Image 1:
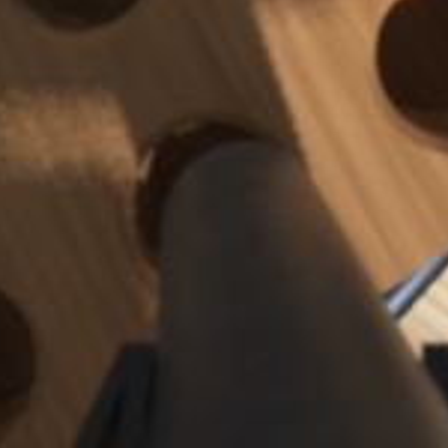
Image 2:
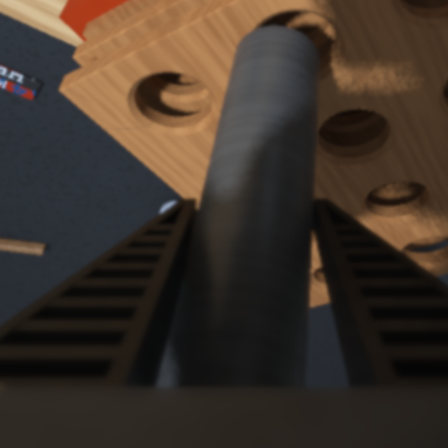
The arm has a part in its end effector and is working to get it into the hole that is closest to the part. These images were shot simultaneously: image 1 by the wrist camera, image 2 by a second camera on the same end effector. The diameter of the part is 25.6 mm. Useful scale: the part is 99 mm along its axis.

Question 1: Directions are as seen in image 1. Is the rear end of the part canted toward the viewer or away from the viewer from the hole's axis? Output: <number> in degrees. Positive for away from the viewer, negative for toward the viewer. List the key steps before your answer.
Tip at (244, 228)
50 mm back along its center line: (281, 380)
If it were straight, that would be at (223, 391)
The difference has a component of 21.0 px toward the viewer
At about 11.1 px/mm, that's 21.0 / 11.1 = 1.9 mm
Its rear end leans asin(1.9 / 50) = 2° that way, so its tip points away from the viewer
So: -2
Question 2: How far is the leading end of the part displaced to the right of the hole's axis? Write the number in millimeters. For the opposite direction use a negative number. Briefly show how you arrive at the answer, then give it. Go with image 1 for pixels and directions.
Tip at (244, 228), hole at (210, 210)
Gap along the axis ≈ 6.0 mm
Pushed straight in, it lands at (246, 216)
Its miss has a component of 36.5 px to the right
Scale that way ≈ 6.2 px/mm
Offset = 36.5 / 6.2 = 5.9 mm
So: 5.9
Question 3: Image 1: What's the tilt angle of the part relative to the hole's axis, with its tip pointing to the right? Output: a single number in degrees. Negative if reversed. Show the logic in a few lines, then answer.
Tip at (244, 228)
50 mm back along its center line: (281, 380)
If it were straight, that would be at (223, 391)
The difference has a component of 55.7 px to the right
At about 9.97 px/mm, that's 55.7 / 9.97 = 5.6 mm
Its rear end leans asin(5.6 / 50) = 6° that way, so its tip points to the left
So: -6
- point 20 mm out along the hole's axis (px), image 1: (198, 254)
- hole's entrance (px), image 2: (295, 50)
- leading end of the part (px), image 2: (276, 60)
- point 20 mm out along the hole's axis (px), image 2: (299, 95)
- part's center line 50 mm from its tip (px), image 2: (257, 202)
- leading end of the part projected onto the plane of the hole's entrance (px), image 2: (276, 48)
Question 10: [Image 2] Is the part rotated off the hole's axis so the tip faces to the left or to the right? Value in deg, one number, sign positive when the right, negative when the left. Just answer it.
7
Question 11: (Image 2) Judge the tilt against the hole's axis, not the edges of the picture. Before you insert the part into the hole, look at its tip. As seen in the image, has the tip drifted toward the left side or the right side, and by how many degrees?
The right side, 7 degrees
